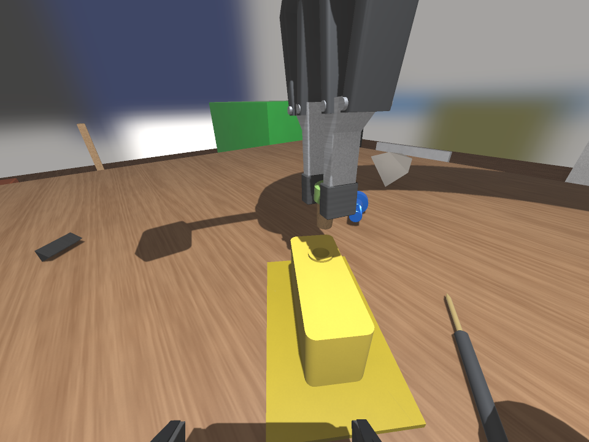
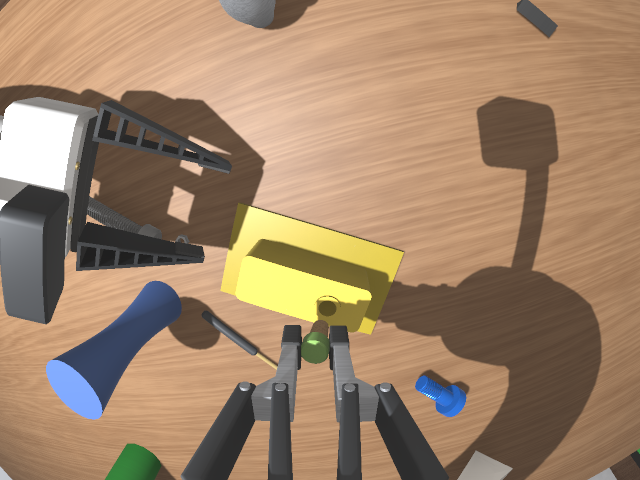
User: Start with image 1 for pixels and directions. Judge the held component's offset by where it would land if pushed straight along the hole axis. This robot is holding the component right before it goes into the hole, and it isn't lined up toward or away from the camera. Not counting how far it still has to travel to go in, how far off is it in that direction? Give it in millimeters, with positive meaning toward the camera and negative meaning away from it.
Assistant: +3 mm
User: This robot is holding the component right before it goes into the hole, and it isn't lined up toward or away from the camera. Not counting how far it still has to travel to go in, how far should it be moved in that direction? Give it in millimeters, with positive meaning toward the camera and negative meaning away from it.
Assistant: -3 mm
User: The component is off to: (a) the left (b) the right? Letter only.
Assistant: b
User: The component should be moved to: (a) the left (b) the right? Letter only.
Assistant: a
